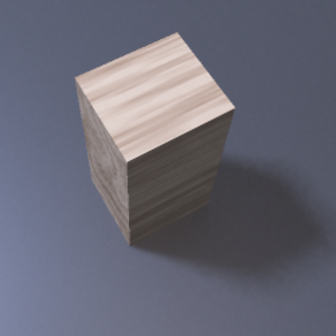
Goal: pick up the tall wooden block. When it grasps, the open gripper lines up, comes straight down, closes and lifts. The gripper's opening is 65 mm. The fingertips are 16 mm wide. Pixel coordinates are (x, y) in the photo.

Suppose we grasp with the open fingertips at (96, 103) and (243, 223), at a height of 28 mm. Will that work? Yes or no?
Yes
